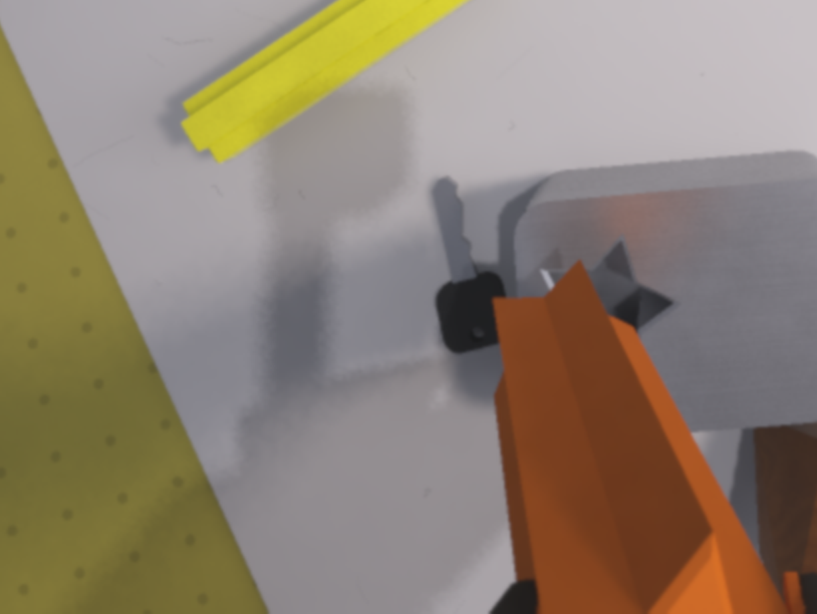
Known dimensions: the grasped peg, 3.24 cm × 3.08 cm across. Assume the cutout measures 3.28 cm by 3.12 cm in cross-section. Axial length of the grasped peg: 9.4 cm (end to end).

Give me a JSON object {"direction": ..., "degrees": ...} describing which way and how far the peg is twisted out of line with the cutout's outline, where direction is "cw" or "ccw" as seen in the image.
{"direction": "cw", "degrees": 3}
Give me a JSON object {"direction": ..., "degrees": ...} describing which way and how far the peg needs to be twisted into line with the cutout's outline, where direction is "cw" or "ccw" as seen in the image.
{"direction": "ccw", "degrees": 3}
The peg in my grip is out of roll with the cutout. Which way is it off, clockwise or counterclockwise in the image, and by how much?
Clockwise, by 3°.
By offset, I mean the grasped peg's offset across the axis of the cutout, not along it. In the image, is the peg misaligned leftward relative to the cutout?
Yes
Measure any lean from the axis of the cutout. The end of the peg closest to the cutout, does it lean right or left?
It leans left.
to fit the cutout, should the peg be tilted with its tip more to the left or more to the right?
right
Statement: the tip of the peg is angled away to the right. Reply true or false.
false
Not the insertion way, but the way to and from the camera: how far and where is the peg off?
2.1 mm too close to the camera
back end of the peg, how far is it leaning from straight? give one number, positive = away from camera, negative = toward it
-4°
